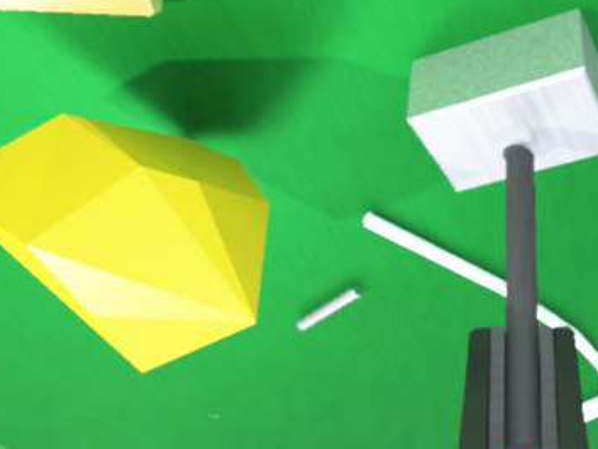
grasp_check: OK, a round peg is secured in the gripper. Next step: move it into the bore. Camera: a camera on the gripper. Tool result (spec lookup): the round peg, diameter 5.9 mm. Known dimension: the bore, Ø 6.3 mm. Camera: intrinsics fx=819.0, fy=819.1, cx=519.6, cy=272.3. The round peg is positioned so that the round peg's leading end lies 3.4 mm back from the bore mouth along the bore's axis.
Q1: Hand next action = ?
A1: Move the round peg 1 mm to the left and 3 mm further from the camera. Then push it straight in.
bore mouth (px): (516, 154)
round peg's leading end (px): (519, 157)
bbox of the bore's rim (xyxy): [501, 143, 531, 164]
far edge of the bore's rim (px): (517, 164)
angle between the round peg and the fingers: 6°
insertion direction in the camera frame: [-0.01, -0.82, 0.57]
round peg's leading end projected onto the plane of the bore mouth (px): (519, 145)
